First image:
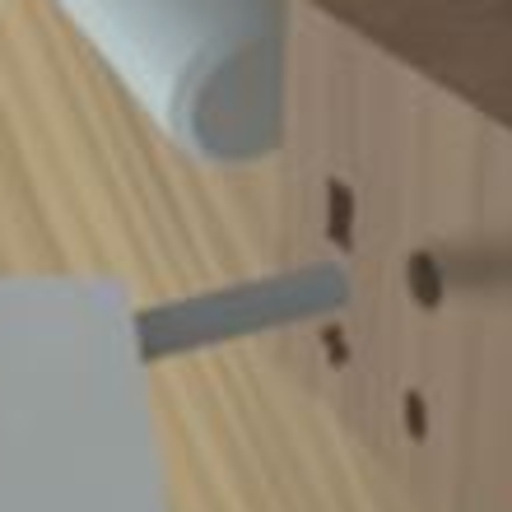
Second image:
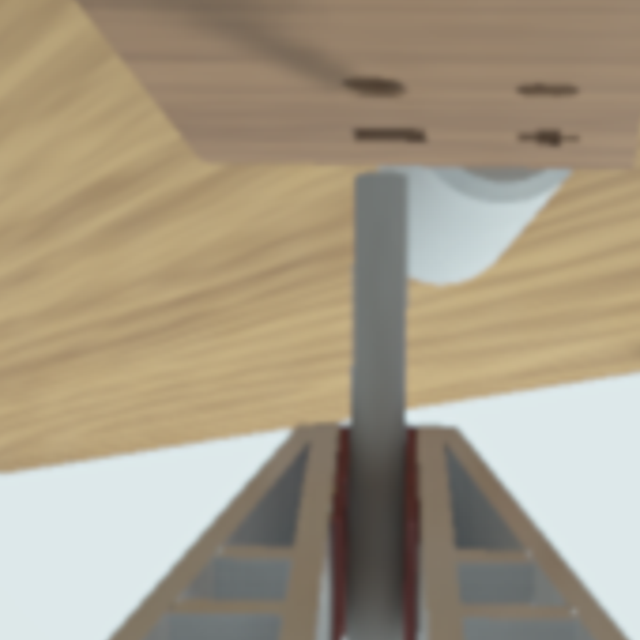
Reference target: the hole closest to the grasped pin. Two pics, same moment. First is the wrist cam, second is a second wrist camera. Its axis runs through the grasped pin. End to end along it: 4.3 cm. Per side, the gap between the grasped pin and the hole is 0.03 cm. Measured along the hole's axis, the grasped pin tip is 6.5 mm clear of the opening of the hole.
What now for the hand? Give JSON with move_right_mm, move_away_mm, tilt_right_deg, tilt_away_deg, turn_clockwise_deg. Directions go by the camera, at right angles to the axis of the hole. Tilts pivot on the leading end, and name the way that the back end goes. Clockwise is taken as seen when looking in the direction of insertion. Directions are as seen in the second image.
{"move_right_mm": -1.1, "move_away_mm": -3.8, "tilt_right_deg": -2, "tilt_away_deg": -1, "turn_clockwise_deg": 0}
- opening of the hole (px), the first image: [423, 280]
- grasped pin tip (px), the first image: [336, 284]
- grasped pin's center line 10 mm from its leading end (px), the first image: [237, 311]
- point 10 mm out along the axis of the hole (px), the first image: [325, 305]
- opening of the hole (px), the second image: [372, 88]
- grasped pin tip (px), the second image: [381, 177]
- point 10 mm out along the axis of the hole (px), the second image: [366, 207]
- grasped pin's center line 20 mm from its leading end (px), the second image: [378, 416]
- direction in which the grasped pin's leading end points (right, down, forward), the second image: [0.02, -0.99, 0.16]
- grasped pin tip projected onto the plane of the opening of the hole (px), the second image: [385, 101]
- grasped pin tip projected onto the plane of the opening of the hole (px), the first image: [399, 268]
